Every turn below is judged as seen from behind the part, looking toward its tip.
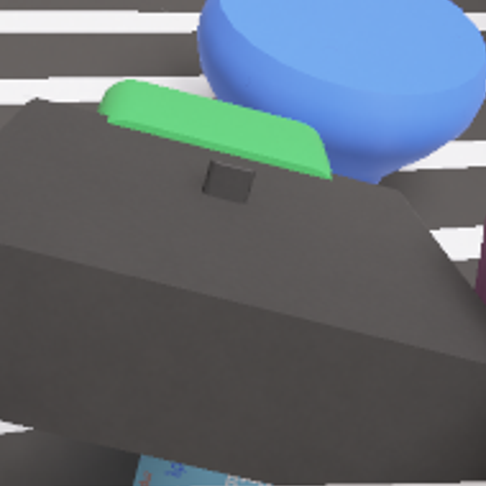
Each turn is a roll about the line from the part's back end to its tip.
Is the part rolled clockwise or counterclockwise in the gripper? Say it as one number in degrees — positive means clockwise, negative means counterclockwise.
15
